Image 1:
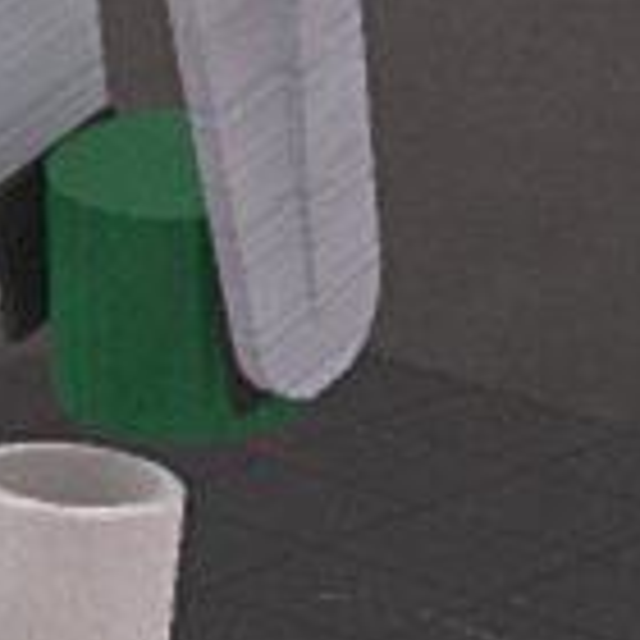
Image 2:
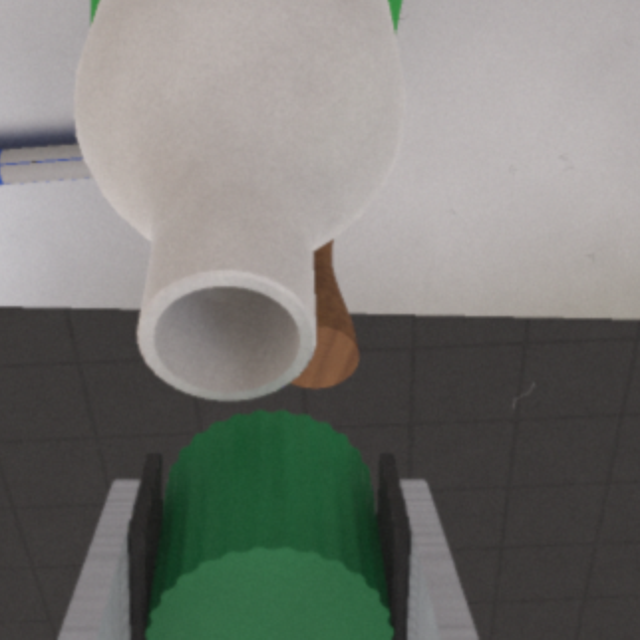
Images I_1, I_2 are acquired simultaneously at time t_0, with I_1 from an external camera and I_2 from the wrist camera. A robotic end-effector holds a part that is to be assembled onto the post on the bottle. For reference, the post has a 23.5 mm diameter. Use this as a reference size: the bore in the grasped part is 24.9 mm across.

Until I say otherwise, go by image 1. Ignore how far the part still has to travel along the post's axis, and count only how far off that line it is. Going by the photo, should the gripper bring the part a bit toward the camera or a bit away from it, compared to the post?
A bit toward the camera, 24.2 mm.

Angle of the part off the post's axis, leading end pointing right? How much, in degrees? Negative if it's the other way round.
+8

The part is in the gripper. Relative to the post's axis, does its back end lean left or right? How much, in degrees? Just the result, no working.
8° left

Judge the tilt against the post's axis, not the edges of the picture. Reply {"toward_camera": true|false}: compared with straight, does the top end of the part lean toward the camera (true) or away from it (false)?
{"toward_camera": true}

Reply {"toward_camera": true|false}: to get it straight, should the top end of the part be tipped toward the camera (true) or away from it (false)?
{"toward_camera": false}
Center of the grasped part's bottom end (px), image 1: (191,381)
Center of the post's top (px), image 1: (72,477)
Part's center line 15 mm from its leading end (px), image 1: (186,253)
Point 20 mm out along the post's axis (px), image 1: (92,290)
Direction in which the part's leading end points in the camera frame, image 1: [0.02, 0.96, 0.27]
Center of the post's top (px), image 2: (227,341)
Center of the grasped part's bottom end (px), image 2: (269,495)
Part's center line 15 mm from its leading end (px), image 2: (269,575)
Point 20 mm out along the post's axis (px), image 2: (219,464)
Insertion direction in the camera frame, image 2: [-0.02, -0.56, 0.82]
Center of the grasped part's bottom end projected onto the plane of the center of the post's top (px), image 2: (269,470)
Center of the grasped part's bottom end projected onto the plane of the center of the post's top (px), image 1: (186,420)

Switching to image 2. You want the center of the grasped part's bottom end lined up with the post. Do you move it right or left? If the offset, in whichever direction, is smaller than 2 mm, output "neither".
Left

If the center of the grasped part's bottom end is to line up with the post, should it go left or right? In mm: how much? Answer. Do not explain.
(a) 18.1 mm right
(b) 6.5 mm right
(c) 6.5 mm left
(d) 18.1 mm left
c

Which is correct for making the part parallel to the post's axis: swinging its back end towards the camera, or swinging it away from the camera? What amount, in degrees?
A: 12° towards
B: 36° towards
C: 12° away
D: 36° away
C

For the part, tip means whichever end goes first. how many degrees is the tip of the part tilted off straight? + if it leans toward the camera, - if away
-12°
